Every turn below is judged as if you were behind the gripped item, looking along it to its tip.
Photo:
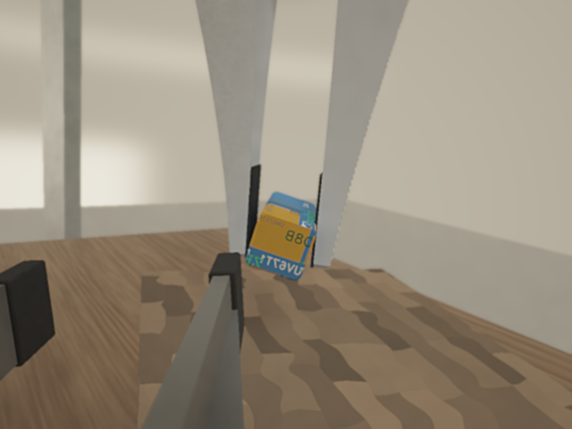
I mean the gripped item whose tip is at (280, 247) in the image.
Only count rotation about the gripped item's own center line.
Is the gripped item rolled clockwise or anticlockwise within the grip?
Anticlockwise
